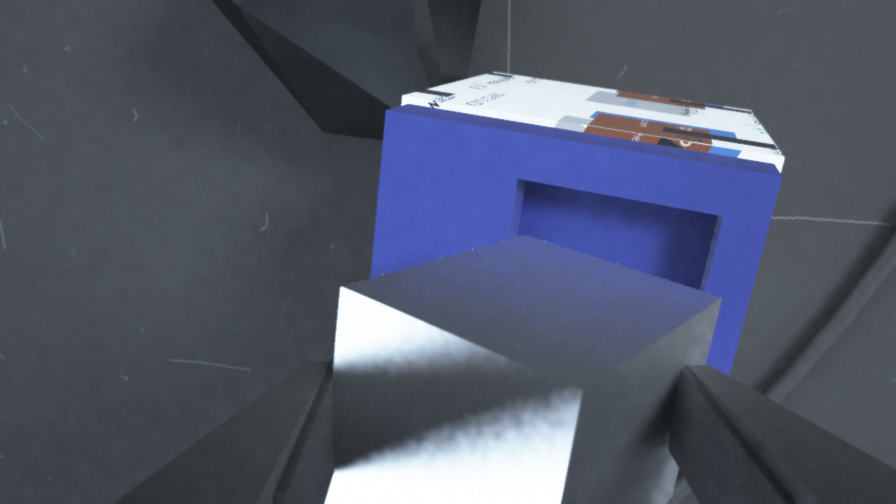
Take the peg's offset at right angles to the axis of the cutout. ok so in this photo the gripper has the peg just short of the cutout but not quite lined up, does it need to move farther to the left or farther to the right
farther to the left
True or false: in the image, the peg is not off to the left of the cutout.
True
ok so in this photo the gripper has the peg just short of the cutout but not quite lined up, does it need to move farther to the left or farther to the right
farther to the left
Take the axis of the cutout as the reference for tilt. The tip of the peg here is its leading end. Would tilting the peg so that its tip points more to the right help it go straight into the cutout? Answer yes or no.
no
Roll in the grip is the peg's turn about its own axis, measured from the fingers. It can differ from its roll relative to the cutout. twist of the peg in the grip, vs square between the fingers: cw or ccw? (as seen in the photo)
cw
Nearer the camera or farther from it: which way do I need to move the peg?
Nearer the camera.
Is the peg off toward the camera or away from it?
away
